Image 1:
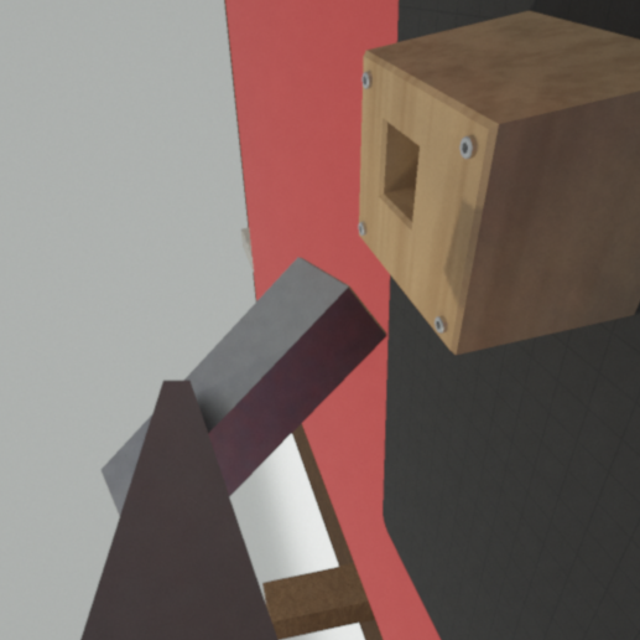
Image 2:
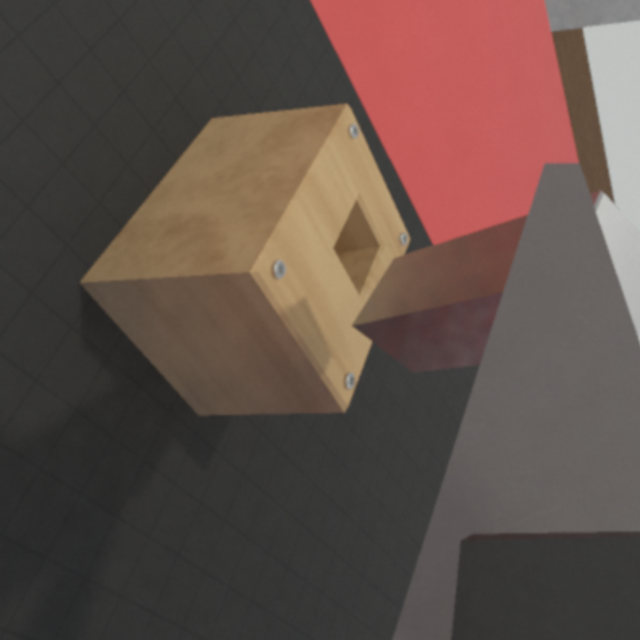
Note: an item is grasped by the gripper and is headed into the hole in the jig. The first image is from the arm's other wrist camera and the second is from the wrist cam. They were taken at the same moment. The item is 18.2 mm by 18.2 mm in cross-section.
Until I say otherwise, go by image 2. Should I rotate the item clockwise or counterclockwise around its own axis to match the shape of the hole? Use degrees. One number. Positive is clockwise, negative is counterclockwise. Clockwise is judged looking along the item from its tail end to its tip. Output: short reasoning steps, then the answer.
Across its tip, its midline runs from [373, 292] to [429, 336]
Matched to the hole, that would run from [374, 291] to [429, 337]
So it's rolled about 1° counterclockwise
=> 1

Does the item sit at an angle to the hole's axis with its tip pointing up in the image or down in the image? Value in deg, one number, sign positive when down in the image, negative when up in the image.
7

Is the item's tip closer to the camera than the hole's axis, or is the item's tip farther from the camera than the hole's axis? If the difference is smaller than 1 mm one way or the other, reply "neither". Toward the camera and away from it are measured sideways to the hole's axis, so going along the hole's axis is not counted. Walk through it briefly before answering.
Image 2: tip at [402, 314], hole at [361, 246]
Image 1: tip at [343, 294], hole at [396, 173]
Let g be the gap along the axis, d the offset away from image 2's camera, and s the offset downward in image 2
s ≈ 17.2 mm
In image 2 it looks 8.4 mm out along the axis: 0.89 g + 0.46 d - 0.02 s = 8.4
In image 1 it looks 22.1 mm across the axis (down is positive): -0.96 d - 0.28 s = 22.1
Solving: g = 24.3 mm, d = -28.0 mm
=> Closer

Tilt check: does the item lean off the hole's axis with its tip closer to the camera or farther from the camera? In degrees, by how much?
Farther, 34 degrees
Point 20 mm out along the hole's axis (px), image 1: [318, 192]
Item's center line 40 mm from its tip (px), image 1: [218, 426]
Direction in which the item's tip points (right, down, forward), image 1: [0.67, -0.73, -0.13]
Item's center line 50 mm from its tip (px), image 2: [549, 282]
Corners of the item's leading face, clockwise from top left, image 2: [393, 261], [446, 305], [411, 369], [353, 325]
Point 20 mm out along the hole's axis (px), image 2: [429, 242]
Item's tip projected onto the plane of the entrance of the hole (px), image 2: [303, 319]
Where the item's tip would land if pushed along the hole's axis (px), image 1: [454, 268]

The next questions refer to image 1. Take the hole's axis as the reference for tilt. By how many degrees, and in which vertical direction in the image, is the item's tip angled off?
35° up

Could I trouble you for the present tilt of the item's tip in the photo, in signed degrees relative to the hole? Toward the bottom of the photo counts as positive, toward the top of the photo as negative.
-35°
